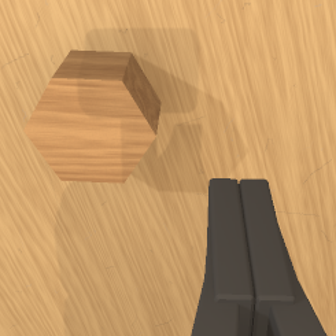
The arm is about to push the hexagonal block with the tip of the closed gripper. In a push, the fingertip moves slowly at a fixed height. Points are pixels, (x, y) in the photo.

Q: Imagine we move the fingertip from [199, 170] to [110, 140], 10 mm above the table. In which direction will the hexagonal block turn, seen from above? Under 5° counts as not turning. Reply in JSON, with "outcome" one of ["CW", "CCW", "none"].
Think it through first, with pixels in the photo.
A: In the photo, it goes mostly left.
The center of mass is at [96, 115]. Projected to the push's height, it's at [99, 108].
The push's line passes below the center of mass.
Pushing left, below the center of mass, turns it clockwise.
Answer: {"outcome": "CW"}
